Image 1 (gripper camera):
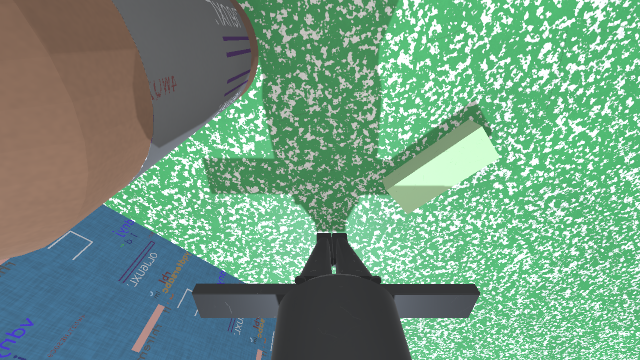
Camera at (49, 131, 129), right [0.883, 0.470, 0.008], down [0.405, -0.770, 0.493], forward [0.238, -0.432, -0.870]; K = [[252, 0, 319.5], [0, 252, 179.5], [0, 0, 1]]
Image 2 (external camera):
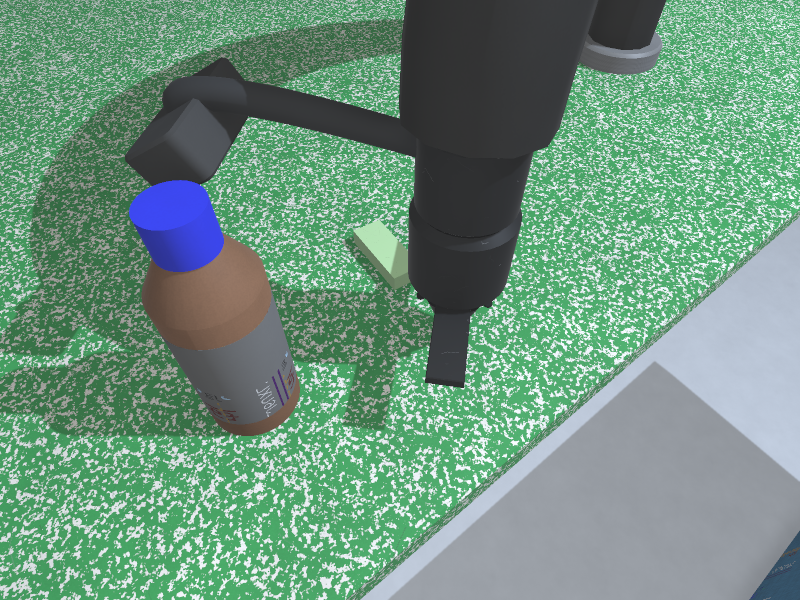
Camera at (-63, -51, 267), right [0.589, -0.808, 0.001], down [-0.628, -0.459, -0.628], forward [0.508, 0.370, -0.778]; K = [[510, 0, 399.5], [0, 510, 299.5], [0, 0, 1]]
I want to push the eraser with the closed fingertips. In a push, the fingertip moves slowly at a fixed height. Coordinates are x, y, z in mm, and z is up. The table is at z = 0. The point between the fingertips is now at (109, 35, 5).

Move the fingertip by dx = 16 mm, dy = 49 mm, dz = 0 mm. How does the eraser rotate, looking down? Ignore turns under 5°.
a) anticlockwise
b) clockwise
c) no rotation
c

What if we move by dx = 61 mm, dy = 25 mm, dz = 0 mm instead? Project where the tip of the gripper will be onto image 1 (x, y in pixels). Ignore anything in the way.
(430, 243)

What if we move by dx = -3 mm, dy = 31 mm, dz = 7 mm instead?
(353, 207)

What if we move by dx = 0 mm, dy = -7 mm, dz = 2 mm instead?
(326, 245)
